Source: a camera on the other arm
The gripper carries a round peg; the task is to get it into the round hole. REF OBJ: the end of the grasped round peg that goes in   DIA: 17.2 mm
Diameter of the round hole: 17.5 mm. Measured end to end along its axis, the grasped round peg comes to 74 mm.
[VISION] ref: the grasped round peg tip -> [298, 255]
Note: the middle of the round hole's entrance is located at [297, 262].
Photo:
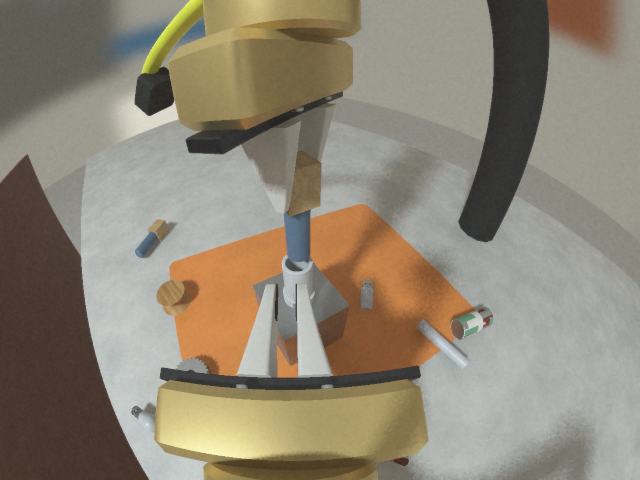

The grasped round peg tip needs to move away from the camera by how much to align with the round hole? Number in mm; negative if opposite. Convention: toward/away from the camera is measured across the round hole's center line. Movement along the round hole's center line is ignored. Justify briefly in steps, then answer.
Tip at [298, 255], round hole at [297, 262]
Gap along the axis ≈ 7.0 mm
Pushed straight in, it lands at [299, 261]
Its miss has a component of 0.4 px away from the camera
Scale that way ≈ 0.98 px/mm
Offset = 0.4 / 0.98 = 0.4 mm
Answer: -0.4
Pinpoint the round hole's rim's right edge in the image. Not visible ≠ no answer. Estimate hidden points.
[308, 261]
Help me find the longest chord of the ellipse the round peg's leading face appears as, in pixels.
19 px
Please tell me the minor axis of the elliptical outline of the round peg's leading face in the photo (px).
13 px
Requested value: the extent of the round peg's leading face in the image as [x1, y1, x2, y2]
[289, 248, 308, 261]
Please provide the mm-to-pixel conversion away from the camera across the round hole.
1.0
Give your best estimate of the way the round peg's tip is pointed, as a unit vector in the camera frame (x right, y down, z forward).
[-0.03, 0.74, 0.67]
